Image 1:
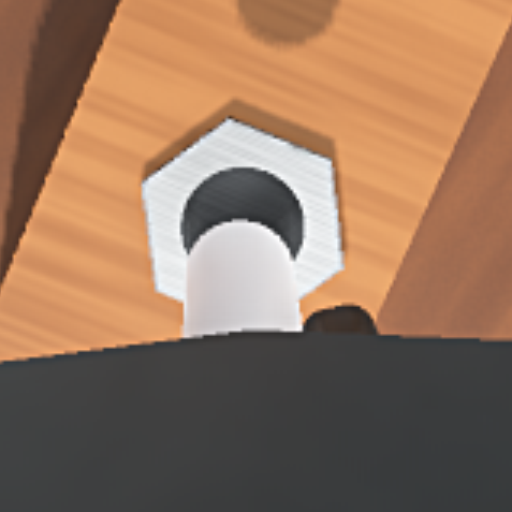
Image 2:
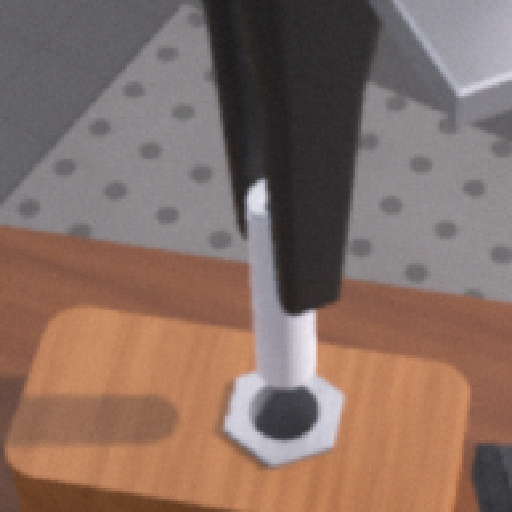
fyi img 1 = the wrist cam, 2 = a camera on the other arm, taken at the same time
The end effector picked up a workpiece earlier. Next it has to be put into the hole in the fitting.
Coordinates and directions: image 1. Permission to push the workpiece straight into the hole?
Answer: Yes. It's lined up and straight, so slide it straight in.
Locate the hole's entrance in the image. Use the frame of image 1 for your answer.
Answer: (242, 227)
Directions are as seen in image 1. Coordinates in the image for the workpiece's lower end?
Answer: (239, 272)
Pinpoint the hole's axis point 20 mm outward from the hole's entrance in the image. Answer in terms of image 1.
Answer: (245, 276)
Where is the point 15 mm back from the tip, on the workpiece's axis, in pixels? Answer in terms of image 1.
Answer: (241, 314)
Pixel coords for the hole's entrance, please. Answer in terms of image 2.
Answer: (284, 410)
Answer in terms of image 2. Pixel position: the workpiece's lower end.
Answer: (285, 364)
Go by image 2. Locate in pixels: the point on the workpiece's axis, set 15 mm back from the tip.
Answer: (284, 318)
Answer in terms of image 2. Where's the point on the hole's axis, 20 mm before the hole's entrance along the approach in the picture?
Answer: (282, 353)
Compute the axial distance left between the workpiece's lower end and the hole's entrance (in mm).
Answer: 17.1 mm
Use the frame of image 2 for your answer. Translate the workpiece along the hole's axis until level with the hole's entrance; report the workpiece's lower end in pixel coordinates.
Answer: (287, 412)
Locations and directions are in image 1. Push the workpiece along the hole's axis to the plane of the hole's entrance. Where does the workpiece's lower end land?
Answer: (238, 231)
